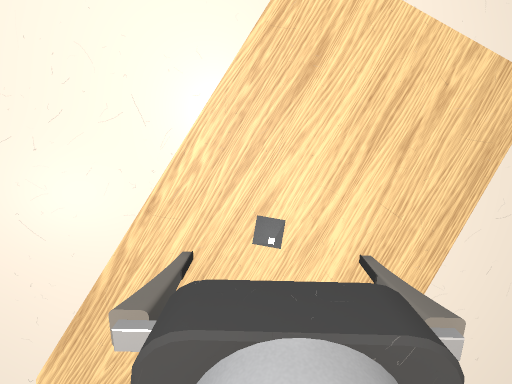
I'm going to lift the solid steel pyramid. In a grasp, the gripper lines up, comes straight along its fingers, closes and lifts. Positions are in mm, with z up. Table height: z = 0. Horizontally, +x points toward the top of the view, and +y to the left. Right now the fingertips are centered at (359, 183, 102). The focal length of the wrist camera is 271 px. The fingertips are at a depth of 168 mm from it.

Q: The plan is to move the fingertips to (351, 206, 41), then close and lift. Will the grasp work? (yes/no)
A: no
